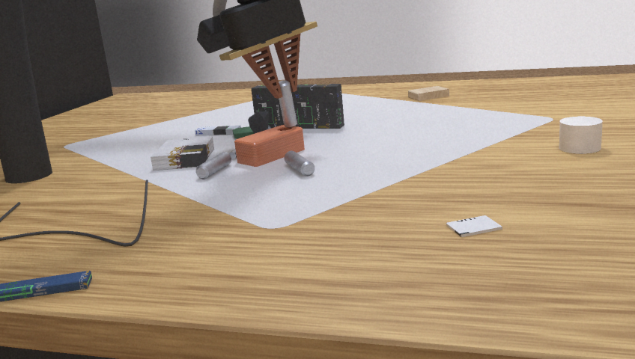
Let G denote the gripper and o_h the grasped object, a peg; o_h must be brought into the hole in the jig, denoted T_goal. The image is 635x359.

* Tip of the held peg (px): (290, 125)
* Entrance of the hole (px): (284, 128)
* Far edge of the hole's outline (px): (284, 127)
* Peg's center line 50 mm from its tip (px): (282, 83)
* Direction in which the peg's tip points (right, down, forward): [0.15, 0.86, 0.48]
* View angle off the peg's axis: 67 degrees
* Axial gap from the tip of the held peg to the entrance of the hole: 1.2 mm
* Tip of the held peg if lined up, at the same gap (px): (284, 127)
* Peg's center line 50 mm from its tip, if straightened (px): (286, 81)
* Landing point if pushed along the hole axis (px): (291, 126)
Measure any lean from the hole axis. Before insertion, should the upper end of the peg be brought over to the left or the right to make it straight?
right
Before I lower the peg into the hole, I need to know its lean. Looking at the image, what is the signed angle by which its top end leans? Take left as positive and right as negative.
4°
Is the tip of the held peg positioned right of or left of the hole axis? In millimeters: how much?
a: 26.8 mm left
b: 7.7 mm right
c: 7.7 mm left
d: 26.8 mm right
b
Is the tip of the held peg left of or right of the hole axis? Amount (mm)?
Right, 7.7 mm
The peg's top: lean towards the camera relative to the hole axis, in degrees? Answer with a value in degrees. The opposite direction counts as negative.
11
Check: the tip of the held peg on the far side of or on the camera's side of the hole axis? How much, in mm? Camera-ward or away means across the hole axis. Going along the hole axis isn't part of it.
Unclear from this view: probably between 3.0 mm to the camera's side and 17.0 mm to the far side. A closer look or another angle would help.
